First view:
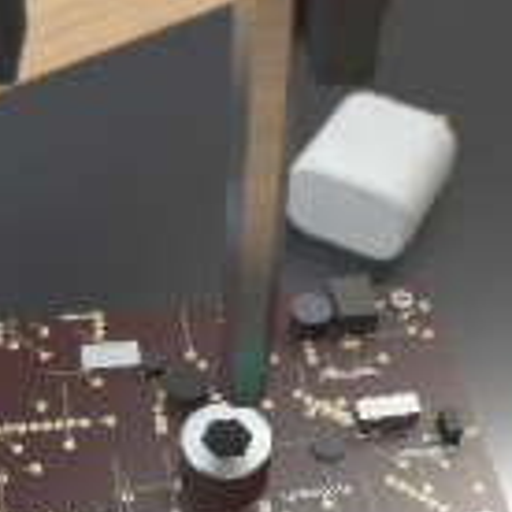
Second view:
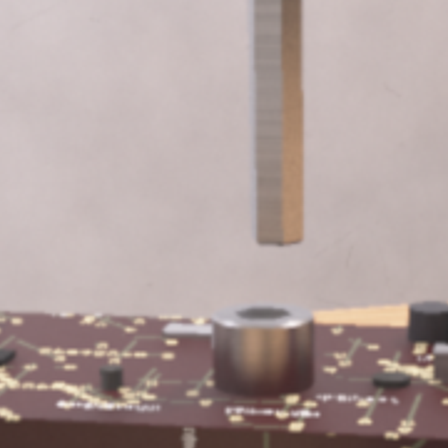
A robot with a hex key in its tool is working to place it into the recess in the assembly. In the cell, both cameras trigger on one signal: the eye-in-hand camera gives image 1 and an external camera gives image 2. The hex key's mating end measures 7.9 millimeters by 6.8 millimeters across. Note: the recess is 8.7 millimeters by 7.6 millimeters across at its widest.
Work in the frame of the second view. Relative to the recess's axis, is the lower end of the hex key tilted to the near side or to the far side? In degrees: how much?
0.5 degrees to the near side
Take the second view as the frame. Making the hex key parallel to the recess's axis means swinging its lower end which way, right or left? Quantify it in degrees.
0.3 degrees left
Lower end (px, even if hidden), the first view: x=242, y=393
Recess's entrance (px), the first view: x=227, y=437
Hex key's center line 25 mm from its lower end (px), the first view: x=251, y=277
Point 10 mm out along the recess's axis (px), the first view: x=230, y=399
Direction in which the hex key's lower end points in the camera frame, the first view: [0.01, 0.77, 0.64]
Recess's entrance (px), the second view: x=262, y=313
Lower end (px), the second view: x=277, y=241
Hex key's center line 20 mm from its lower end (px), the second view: x=275, y=98
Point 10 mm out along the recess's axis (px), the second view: x=262, y=244
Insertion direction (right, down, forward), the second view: [0.01, 0.94, 0.33]
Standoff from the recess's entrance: 10.4 mm
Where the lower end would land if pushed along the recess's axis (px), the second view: x=277, y=312
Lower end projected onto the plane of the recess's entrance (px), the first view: x=238, y=433
